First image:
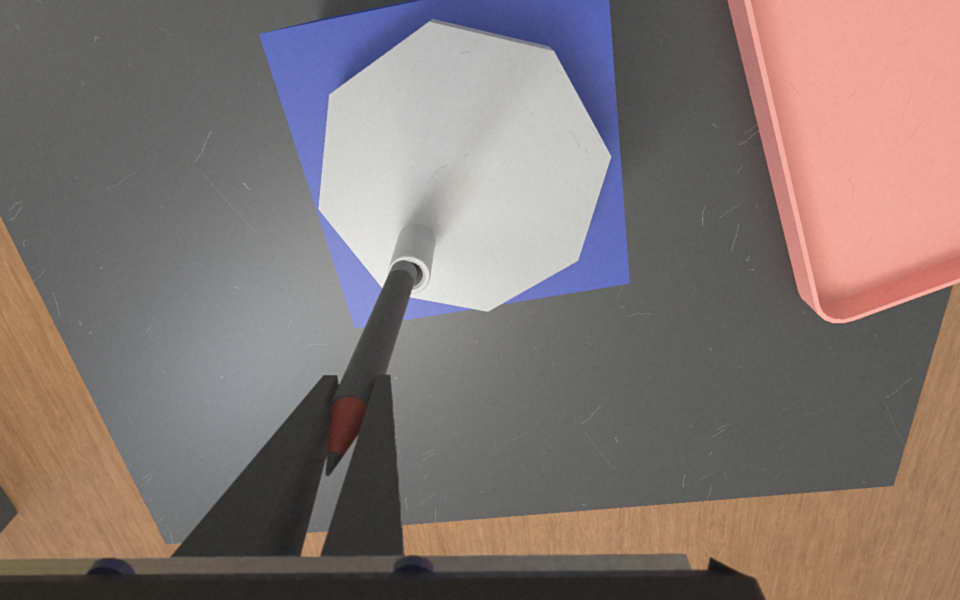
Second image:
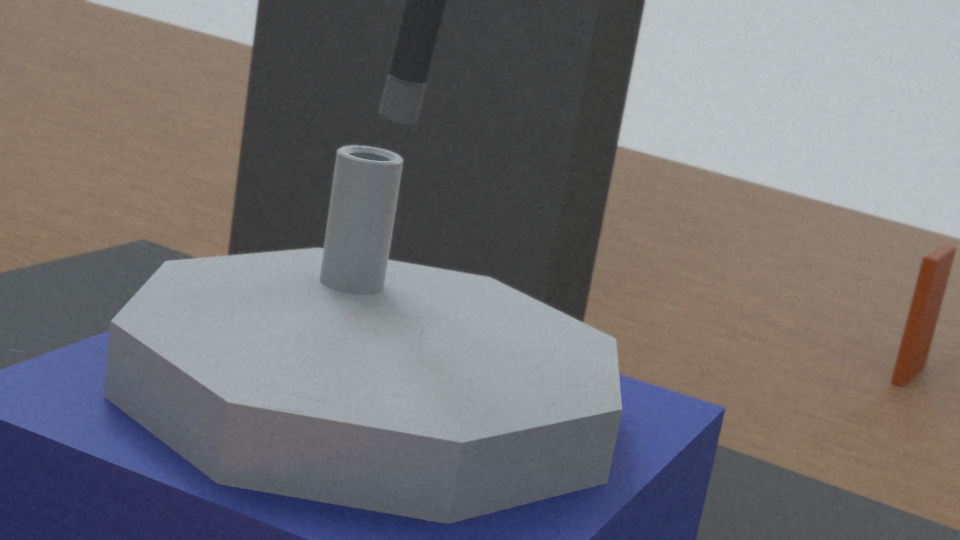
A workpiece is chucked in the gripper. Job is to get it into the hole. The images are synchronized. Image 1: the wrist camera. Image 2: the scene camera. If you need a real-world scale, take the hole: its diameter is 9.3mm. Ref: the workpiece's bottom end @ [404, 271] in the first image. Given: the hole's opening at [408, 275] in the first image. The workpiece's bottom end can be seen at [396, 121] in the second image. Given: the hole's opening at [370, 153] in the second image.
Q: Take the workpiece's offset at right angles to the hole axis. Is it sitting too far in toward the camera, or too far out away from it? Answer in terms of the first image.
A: Too far in toward the camera
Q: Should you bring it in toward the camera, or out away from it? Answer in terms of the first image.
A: Out away from it
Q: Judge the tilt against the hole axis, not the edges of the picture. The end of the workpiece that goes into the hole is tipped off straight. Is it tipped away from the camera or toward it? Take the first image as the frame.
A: away
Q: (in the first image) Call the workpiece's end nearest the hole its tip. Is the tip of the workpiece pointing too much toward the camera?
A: No
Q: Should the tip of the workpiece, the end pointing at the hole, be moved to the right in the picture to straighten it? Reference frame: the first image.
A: No
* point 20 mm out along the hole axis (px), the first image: [402, 303]
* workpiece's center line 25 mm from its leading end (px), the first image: [392, 301]
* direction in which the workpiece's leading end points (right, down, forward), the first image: [0.01, -0.38, 0.93]
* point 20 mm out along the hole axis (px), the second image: [383, 63]
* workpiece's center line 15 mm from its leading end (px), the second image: [413, 54]
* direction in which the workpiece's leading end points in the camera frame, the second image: [-0.25, 0.91, 0.33]
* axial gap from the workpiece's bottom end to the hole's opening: 8.6 mm
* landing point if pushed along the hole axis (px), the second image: [391, 160]
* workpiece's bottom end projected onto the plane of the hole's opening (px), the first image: [406, 260]
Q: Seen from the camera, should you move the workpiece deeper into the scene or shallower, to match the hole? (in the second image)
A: Deeper
